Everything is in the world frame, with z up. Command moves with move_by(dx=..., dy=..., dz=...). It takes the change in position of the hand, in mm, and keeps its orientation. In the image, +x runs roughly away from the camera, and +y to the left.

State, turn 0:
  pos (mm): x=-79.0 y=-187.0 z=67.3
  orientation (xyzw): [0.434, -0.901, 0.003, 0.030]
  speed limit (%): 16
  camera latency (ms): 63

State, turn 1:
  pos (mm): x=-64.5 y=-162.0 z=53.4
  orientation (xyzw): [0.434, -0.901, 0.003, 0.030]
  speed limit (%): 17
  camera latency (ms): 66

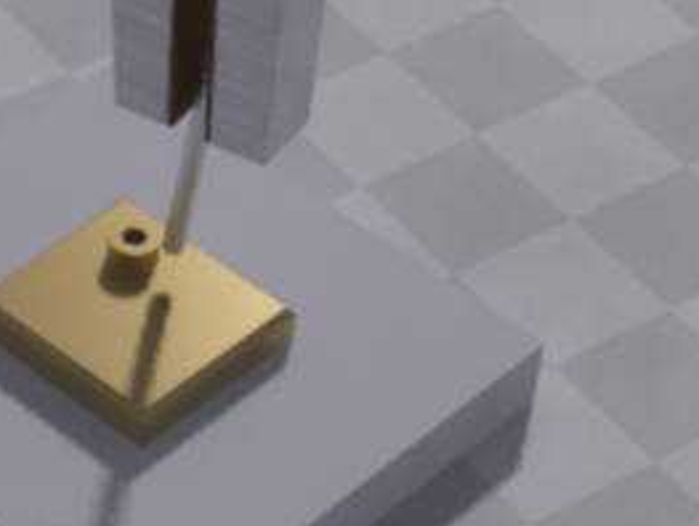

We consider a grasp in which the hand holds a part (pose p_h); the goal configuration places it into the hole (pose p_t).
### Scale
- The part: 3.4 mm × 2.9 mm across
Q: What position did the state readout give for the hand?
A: x=-64.5 y=-162.0 z=53.4
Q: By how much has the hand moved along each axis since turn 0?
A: x=14.5 y=25.0 z=-13.9
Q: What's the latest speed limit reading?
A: 17%
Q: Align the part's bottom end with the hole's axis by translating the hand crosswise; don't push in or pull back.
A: move_by(dx=3.2, dy=5.3, dz=0.0)
